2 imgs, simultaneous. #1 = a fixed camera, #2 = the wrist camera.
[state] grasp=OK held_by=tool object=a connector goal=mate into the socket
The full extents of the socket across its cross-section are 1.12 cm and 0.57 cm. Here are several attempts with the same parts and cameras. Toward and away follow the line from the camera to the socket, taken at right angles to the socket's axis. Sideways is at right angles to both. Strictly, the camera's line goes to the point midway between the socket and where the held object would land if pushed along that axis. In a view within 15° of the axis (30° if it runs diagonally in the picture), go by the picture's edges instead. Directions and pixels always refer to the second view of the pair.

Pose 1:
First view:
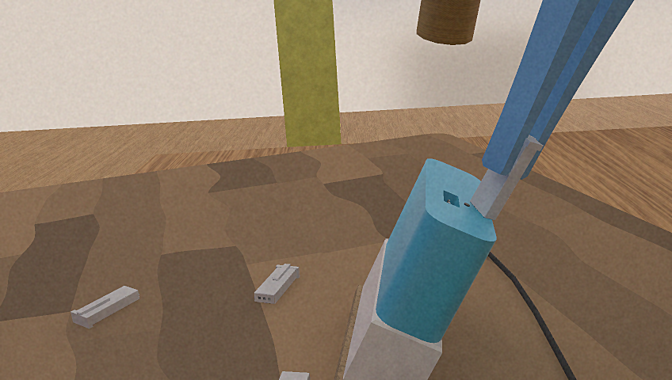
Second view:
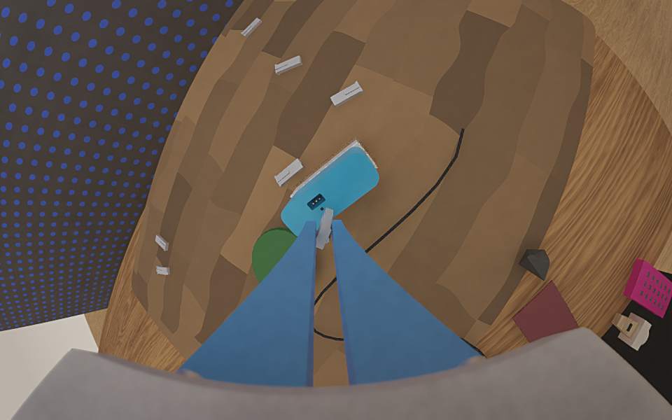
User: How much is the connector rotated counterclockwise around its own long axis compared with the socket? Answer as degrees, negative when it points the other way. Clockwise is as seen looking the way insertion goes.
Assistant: +28
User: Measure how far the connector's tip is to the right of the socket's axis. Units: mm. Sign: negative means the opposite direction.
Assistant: +9.0
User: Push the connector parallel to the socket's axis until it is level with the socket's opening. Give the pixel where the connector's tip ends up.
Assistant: (327, 215)

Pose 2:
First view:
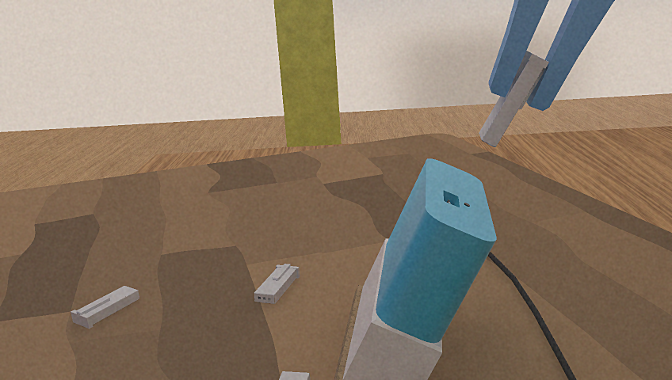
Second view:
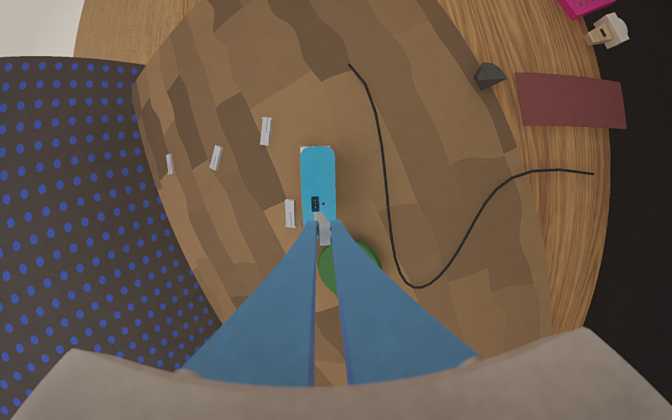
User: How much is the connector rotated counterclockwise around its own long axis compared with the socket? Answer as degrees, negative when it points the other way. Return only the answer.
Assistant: 0
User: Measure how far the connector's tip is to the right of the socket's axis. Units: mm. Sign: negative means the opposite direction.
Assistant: +0.9
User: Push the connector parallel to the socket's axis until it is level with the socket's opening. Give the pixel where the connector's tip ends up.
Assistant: (316, 210)

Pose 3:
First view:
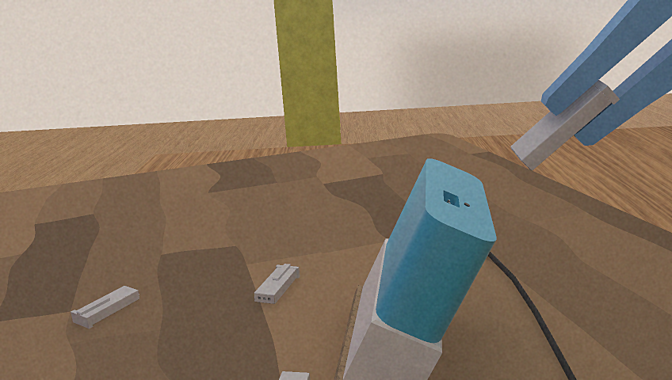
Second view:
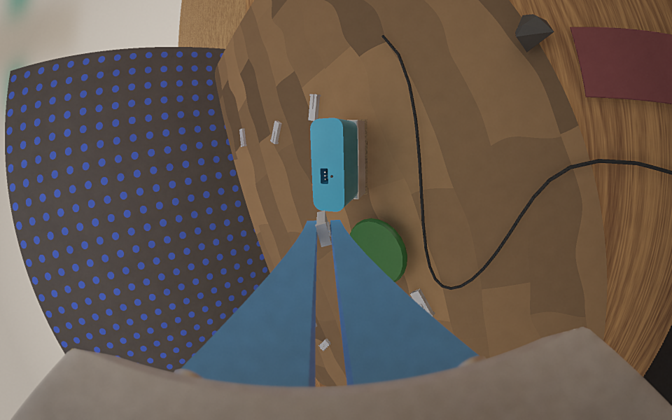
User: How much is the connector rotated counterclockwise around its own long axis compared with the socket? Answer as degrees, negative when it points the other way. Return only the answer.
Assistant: +13
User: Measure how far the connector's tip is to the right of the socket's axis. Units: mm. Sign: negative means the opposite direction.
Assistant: +9.1
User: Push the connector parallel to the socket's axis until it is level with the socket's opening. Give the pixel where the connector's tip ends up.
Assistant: (336, 207)

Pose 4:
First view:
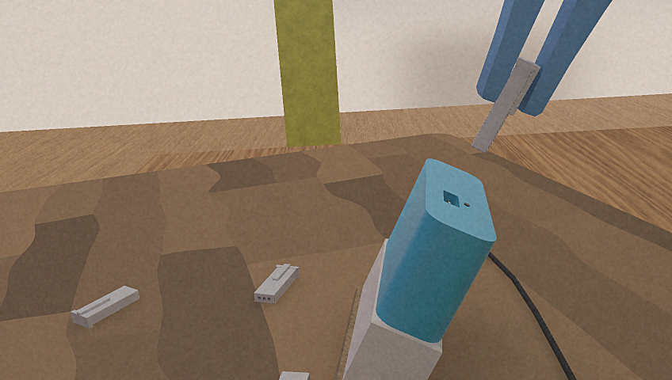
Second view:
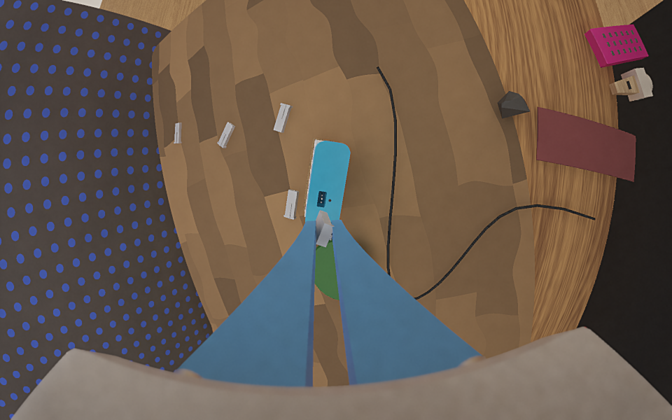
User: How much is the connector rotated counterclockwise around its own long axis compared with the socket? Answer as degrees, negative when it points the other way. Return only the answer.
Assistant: -13
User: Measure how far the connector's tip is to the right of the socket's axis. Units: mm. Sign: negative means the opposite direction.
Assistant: -1.8
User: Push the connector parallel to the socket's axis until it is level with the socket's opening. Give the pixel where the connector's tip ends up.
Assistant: (319, 210)

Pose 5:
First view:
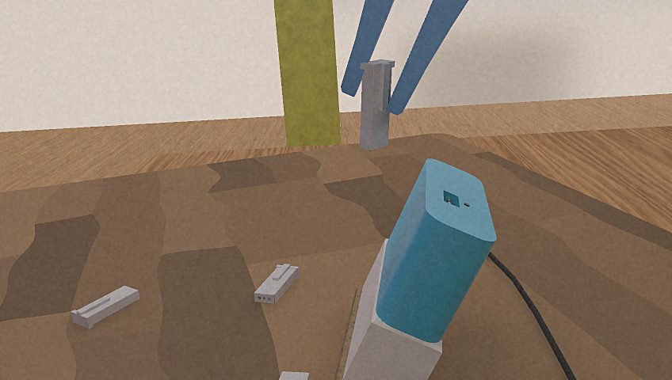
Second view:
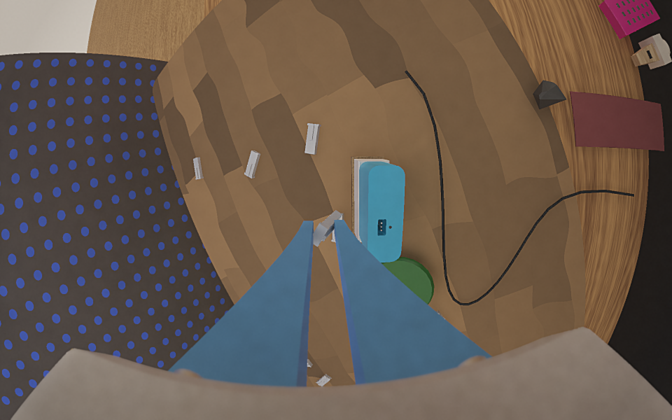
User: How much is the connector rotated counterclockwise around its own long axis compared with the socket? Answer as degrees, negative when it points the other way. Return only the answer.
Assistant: -32
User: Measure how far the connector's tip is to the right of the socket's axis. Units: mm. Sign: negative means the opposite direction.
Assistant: -24.4
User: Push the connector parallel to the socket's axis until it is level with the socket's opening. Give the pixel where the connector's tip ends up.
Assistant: (334, 217)

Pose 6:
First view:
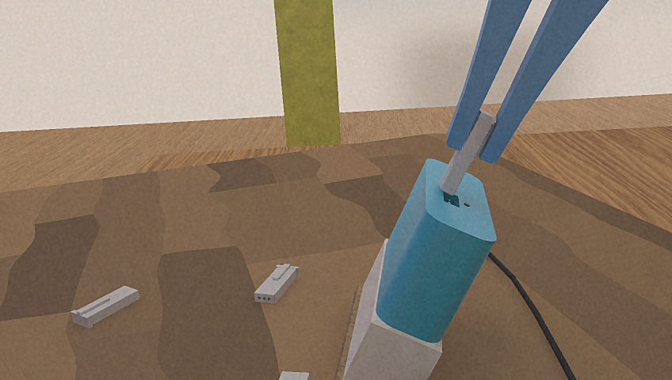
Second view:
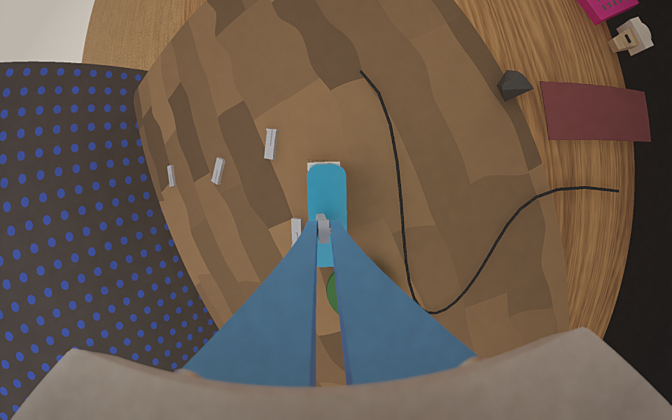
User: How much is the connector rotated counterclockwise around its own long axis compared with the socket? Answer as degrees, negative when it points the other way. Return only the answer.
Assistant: 0
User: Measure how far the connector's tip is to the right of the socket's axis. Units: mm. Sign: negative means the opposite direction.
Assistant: -1.8
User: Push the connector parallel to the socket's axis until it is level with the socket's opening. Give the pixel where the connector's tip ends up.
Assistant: (320, 221)
